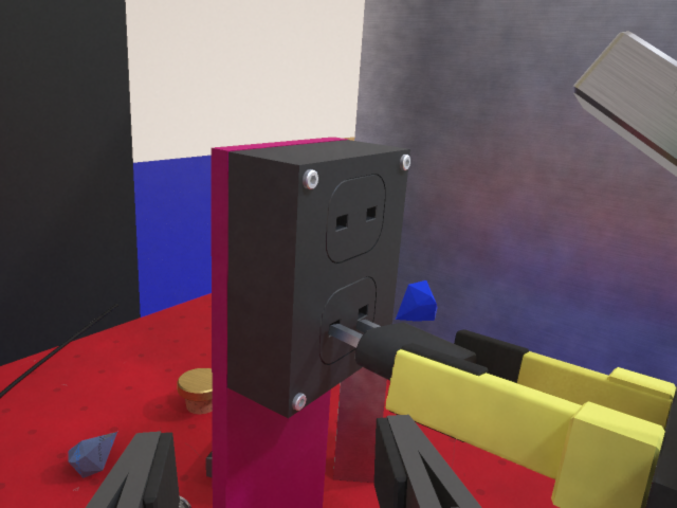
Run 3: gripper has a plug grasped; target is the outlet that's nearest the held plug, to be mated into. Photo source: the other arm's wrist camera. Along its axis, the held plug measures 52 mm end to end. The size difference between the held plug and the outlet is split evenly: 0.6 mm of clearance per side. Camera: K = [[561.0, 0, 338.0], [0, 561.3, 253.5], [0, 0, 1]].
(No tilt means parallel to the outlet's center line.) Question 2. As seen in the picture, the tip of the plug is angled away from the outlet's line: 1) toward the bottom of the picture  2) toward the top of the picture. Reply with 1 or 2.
2

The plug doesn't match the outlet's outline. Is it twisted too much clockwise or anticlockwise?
clockwise

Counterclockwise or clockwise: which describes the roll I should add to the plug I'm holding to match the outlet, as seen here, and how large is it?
Counterclockwise, 14°.

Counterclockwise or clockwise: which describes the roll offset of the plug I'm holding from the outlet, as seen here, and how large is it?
Clockwise, 14°.

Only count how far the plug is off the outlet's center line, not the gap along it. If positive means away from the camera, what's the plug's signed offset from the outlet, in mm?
-4.0 mm

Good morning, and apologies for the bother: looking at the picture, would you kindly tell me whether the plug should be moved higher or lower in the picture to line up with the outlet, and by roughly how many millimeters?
Higher, by 2.9 mm

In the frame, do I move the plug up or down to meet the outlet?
up
